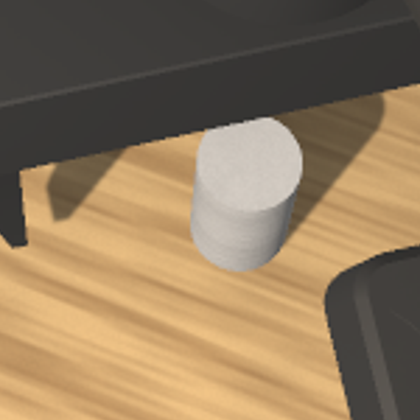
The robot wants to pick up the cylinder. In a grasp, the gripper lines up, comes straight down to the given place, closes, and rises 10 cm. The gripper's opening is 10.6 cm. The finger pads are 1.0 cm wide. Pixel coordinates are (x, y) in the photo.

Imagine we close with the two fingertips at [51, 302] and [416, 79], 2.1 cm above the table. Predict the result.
It's held firmly, and lifts cleanly.
